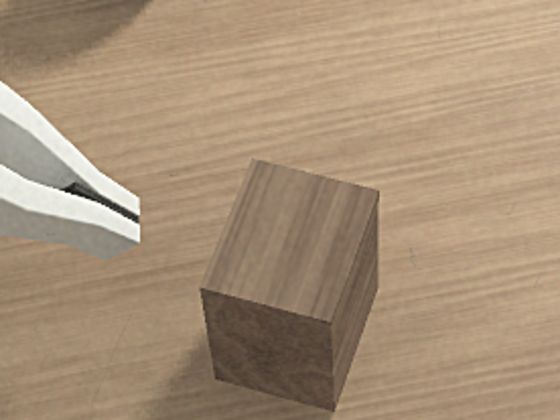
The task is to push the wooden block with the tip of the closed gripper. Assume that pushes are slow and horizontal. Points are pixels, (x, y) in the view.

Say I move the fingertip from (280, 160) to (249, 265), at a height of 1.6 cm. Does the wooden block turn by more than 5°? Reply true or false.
true
